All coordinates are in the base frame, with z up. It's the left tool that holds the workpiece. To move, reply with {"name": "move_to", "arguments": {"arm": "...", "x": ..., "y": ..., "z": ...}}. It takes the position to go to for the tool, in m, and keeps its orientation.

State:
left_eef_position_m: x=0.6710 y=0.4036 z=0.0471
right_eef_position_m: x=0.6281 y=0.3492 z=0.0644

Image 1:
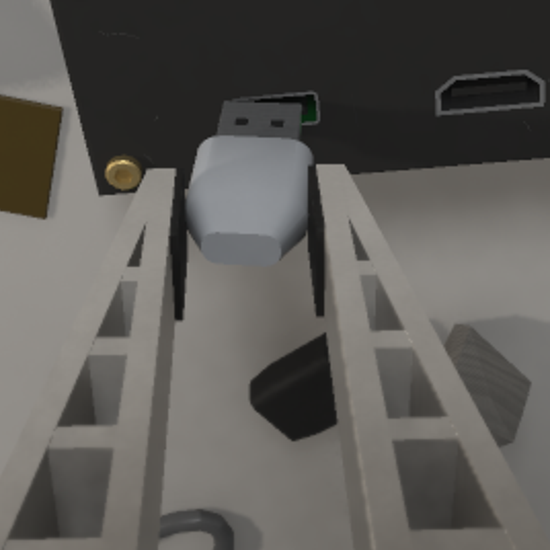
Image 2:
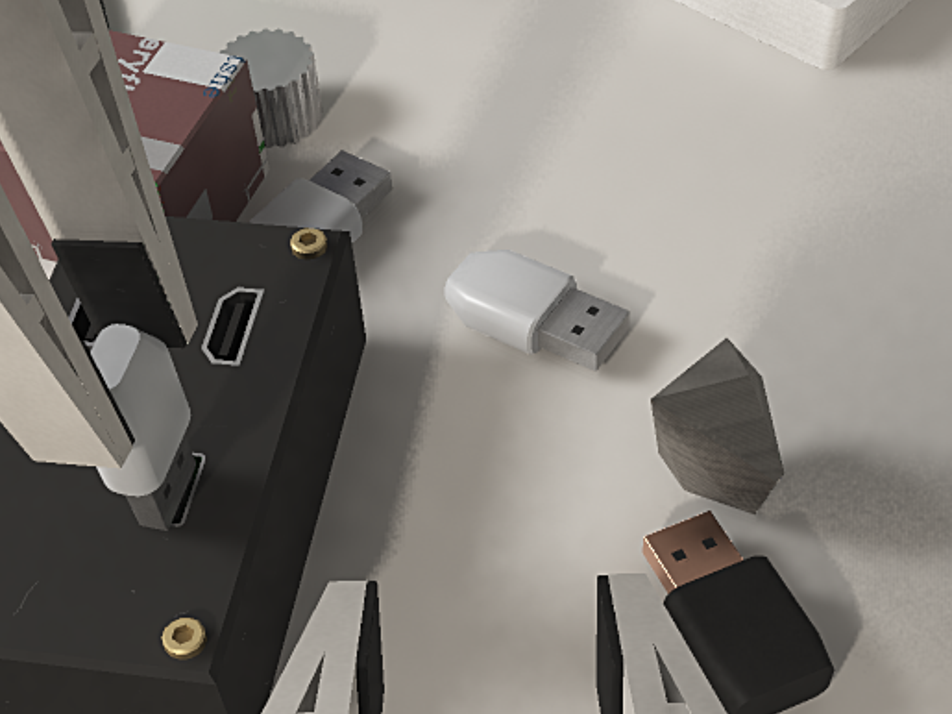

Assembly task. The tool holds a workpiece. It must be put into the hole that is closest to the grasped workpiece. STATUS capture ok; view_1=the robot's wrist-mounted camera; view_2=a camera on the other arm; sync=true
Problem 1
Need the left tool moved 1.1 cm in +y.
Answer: {"name": "move_to", "arguments": {"arm": "left", "x": 0.6710, "y": 0.4146, "z": 0.0471}}
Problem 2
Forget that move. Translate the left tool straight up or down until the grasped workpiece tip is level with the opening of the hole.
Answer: {"name": "move_to", "arguments": {"arm": "left", "x": 0.6710, "y": 0.4036, "z": 0.0462}}
